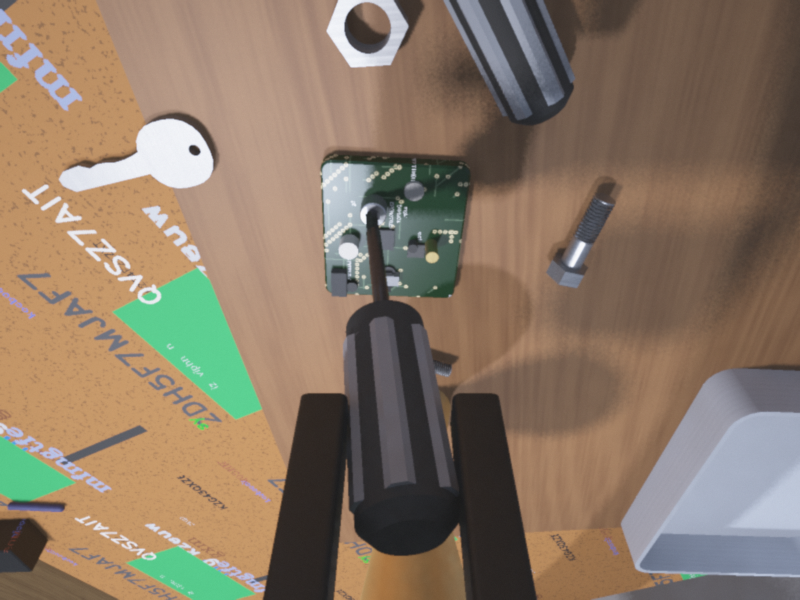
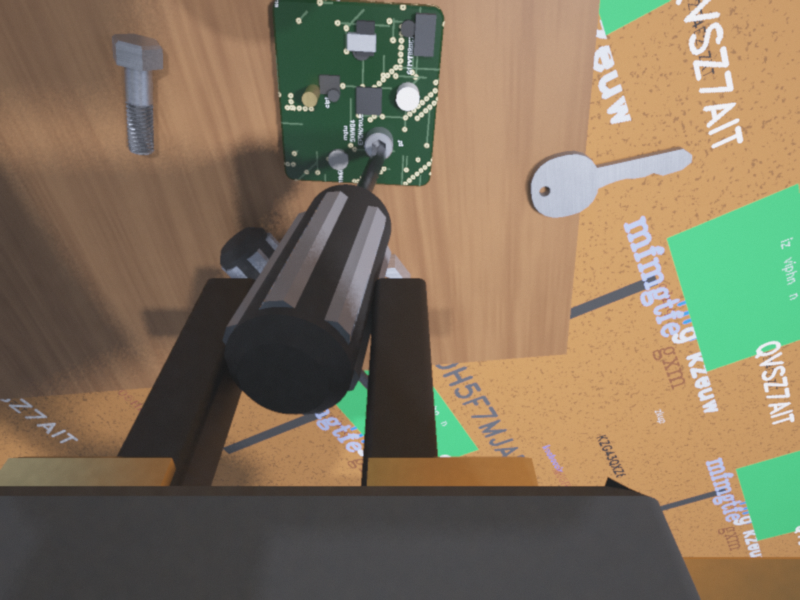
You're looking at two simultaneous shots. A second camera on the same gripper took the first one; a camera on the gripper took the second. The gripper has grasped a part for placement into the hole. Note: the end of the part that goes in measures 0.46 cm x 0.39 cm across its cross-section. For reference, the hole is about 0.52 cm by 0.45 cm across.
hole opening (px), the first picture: (373, 215)
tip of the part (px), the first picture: (371, 216)
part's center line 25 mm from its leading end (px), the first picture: (376, 261)
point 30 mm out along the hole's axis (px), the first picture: (369, 267)
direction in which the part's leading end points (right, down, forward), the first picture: [-0.10, -0.66, 0.75]
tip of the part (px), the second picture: (380, 152)
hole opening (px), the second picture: (378, 147)
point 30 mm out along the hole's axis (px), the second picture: (375, 186)
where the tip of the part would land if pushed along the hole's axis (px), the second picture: (380, 150)
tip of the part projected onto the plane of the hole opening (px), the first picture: (371, 213)

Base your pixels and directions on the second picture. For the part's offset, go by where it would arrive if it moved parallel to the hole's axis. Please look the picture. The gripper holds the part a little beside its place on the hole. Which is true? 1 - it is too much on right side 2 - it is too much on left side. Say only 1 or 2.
1

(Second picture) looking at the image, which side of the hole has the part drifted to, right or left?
right

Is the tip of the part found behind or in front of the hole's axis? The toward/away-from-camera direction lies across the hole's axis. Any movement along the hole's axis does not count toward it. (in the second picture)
behind

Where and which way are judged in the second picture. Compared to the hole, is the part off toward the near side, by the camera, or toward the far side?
Toward the far side, 1 mm.

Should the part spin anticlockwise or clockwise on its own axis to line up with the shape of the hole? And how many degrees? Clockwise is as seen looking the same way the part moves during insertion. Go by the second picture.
clockwise, 3 degrees

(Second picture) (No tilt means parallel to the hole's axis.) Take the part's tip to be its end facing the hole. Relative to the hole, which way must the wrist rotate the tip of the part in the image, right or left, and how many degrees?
Left, 6 degrees

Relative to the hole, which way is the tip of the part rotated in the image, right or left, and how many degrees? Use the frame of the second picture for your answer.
Right, 6 degrees

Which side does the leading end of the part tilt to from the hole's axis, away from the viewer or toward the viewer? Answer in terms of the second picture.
away

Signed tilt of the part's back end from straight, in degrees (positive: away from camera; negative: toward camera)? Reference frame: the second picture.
-2°

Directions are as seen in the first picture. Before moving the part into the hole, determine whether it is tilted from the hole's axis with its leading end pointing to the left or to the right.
left

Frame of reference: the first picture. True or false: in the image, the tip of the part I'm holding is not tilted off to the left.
False
